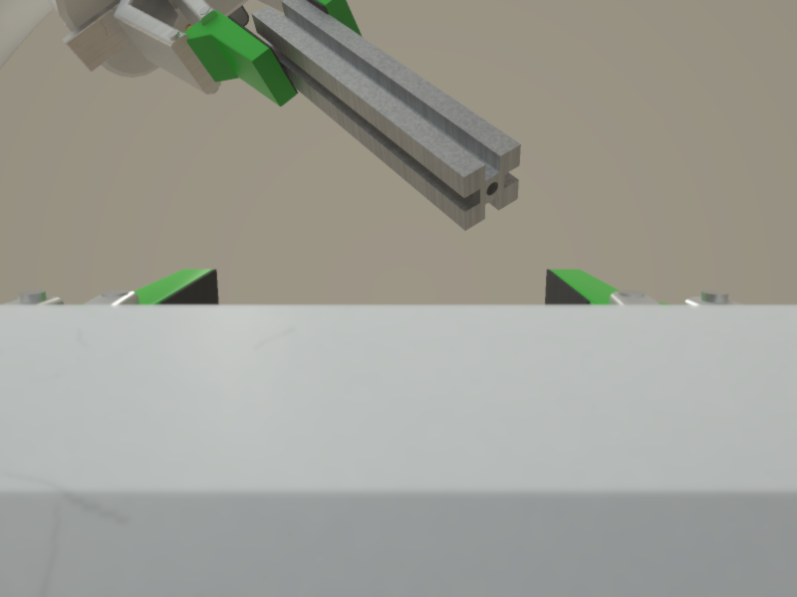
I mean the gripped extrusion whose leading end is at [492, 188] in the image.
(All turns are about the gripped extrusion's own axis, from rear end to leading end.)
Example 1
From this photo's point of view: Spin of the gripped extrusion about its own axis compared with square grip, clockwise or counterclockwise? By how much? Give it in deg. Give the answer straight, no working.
Clockwise, 14.1 degrees

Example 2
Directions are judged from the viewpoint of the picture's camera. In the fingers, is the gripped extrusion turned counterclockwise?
No

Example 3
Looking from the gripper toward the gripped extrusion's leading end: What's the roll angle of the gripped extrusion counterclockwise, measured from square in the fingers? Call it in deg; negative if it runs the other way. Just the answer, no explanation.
14.1
